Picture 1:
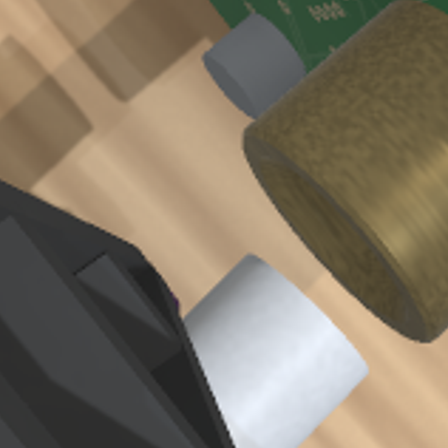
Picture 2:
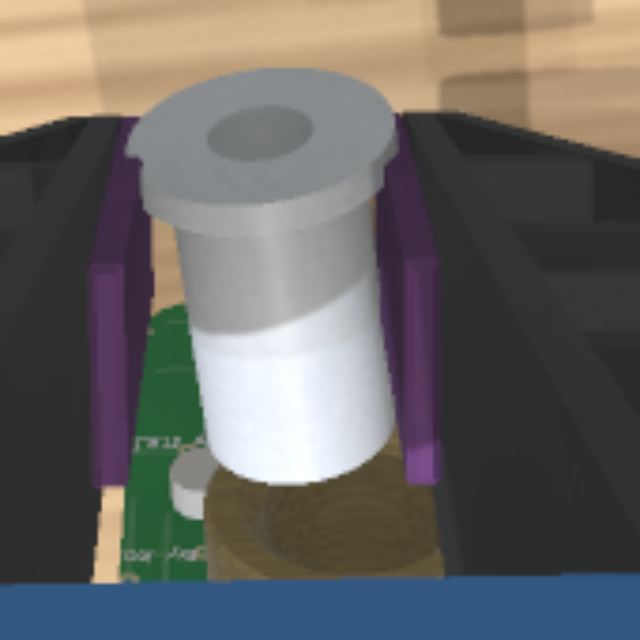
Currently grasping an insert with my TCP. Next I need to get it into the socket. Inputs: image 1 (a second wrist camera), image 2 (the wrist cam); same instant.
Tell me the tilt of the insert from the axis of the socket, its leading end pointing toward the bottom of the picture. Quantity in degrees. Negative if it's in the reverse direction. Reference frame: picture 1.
-4
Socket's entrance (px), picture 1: (332, 240)
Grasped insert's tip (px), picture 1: (307, 313)
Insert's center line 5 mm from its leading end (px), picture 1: (254, 367)
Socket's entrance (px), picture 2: (356, 494)
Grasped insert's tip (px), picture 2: (300, 423)
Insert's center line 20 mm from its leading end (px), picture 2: (260, 136)
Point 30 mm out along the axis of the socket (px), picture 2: (336, 53)
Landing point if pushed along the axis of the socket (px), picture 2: (304, 479)
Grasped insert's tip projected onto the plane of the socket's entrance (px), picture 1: (352, 273)

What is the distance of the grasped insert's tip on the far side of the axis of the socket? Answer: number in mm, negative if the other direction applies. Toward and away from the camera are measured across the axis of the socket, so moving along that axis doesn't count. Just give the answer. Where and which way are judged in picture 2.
+1.7

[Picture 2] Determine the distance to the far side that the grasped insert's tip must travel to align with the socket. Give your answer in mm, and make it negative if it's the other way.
-1.7
